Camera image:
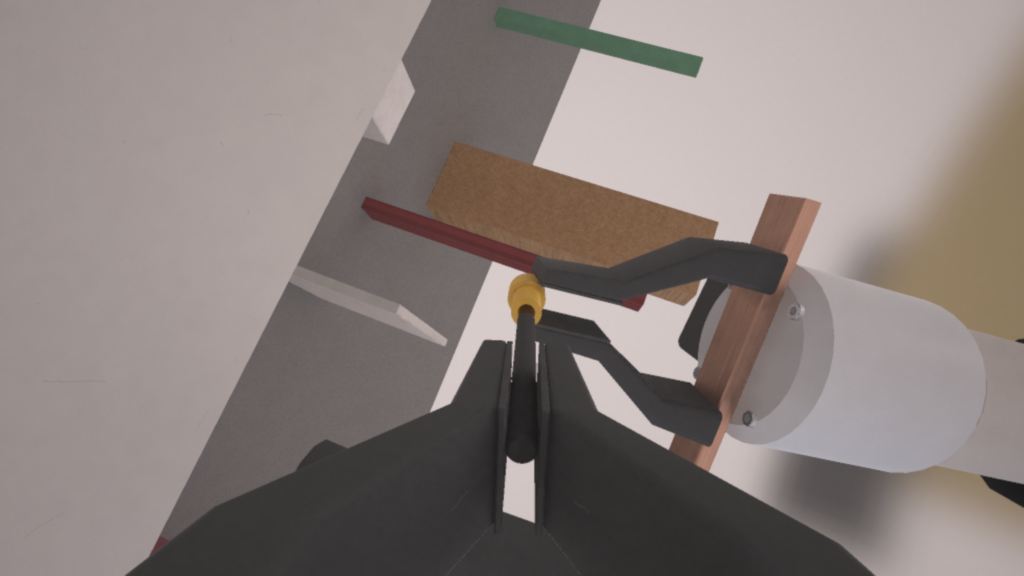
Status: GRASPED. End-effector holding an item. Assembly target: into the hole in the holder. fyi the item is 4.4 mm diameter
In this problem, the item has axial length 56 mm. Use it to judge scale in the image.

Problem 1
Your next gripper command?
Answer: It's lined up and straight, so guide it straight in.
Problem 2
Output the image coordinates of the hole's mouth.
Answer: [526, 312]
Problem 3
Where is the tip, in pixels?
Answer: [526, 320]
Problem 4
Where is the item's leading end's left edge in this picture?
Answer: [518, 320]
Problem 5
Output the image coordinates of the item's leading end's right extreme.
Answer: [533, 320]
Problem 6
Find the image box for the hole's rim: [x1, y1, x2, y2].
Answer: [517, 304, 535, 321]
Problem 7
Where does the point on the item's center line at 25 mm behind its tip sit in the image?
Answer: [524, 359]
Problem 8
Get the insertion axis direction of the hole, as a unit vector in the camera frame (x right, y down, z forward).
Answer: [0.04, -0.23, 0.97]
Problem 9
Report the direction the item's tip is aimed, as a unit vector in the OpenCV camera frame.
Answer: [0.04, -0.23, 0.97]
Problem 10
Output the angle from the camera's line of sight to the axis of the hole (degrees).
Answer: 16.5
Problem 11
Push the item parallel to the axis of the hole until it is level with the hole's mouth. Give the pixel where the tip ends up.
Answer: [526, 312]
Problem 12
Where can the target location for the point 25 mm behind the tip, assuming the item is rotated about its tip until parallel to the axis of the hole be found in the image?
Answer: [525, 359]
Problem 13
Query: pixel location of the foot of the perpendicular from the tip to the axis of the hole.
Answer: [526, 320]
